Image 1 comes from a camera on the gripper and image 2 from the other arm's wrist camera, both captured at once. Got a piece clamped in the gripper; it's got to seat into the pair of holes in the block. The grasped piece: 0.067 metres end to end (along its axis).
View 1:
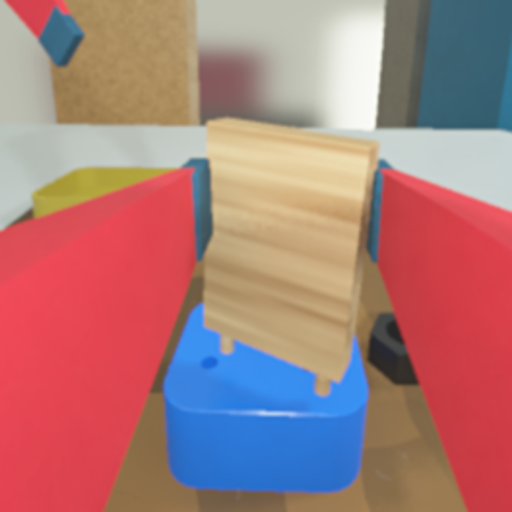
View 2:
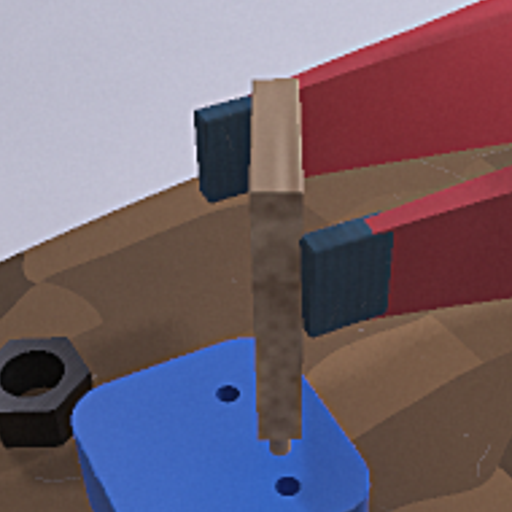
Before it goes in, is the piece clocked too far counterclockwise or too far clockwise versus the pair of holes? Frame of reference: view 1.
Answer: clockwise
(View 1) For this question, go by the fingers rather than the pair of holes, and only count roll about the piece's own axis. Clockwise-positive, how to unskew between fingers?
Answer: -26°
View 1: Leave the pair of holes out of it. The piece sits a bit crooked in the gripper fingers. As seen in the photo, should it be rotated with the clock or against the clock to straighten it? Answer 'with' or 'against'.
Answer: against
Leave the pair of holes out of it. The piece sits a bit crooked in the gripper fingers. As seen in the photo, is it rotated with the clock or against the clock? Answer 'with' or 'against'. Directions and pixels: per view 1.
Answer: with
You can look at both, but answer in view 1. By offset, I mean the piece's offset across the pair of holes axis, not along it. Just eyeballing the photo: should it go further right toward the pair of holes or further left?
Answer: It should go further left.
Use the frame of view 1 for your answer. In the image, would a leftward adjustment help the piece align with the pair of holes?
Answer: Yes
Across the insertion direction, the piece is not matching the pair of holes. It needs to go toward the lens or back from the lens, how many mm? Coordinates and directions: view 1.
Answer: Back from the lens, 8 mm.
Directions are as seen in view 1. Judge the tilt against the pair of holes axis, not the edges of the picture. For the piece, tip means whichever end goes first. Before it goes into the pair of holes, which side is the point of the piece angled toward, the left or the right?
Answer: It's angled toward the left.
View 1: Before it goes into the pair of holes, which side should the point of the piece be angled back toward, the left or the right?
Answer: It should be angled back toward the right.
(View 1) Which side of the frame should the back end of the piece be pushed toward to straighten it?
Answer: Left
